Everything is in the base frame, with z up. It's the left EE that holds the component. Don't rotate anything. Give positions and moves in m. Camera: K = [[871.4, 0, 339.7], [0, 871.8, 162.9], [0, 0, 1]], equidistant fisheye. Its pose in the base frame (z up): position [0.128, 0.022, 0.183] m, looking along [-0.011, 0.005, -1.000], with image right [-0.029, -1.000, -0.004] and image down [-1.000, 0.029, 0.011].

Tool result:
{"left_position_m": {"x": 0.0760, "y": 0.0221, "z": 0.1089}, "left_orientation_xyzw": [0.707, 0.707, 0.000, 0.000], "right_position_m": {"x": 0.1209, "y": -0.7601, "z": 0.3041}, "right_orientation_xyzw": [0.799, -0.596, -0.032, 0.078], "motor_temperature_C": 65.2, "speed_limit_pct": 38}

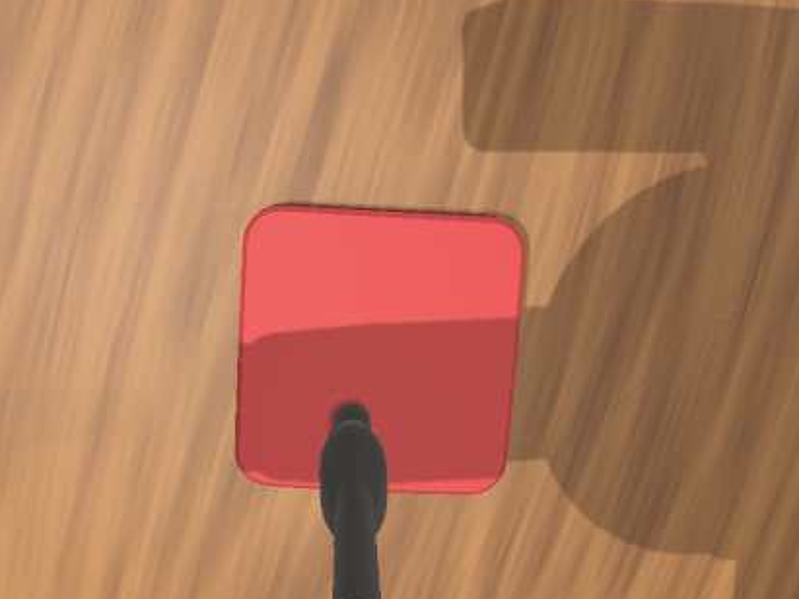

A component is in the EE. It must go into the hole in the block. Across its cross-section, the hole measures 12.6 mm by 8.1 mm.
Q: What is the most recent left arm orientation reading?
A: [0.707, 0.707, 0.000, 0.000]
